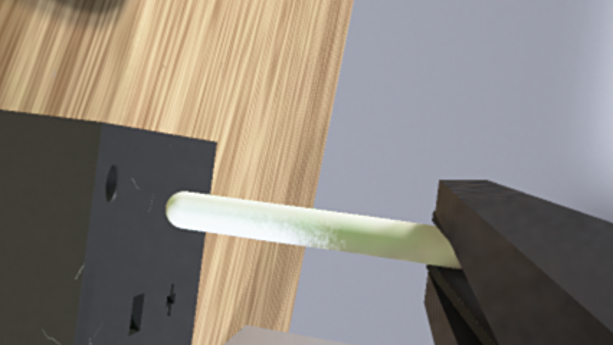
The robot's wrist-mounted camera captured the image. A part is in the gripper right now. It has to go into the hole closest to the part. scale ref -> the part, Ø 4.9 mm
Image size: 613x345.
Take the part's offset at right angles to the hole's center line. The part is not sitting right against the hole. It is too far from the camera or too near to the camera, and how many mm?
Too near to the camera, by 3.7 mm.
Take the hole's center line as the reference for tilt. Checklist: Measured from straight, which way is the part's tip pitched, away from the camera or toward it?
The tip is pitched 2° toward the camera.
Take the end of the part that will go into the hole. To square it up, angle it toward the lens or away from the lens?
Away from the lens
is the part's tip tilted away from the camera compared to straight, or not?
no
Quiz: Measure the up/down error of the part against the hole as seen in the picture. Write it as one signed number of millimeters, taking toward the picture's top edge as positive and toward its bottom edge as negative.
-2.2 mm
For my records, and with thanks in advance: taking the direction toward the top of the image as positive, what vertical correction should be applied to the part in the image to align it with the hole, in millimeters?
+2.2 mm
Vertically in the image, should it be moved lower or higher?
Higher
